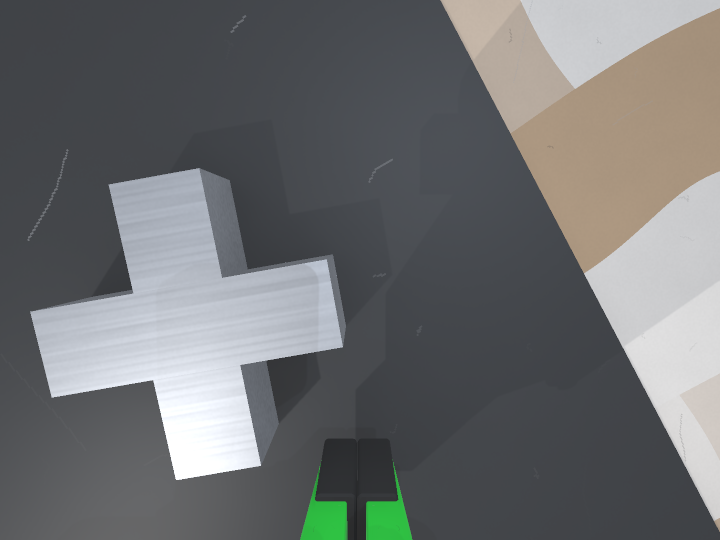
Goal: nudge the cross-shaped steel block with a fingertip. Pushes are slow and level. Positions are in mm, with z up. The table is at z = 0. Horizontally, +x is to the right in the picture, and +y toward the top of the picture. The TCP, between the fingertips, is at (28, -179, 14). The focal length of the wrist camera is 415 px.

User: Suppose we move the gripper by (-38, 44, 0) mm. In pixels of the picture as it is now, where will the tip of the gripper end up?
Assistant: (215, 325)

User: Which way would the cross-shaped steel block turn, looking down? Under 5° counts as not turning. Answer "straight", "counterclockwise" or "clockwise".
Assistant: straight

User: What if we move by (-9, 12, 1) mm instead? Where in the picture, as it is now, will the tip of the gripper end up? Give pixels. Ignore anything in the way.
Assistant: (323, 442)

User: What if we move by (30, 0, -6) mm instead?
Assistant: (459, 471)

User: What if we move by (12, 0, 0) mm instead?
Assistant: (401, 482)
